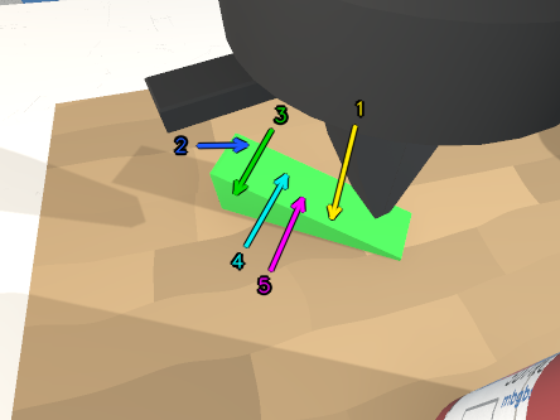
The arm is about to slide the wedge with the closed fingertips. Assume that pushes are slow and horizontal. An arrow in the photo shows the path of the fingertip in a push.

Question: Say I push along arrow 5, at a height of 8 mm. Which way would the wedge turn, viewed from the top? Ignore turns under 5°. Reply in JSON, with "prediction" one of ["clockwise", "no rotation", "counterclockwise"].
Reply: {"prediction": "counterclockwise"}
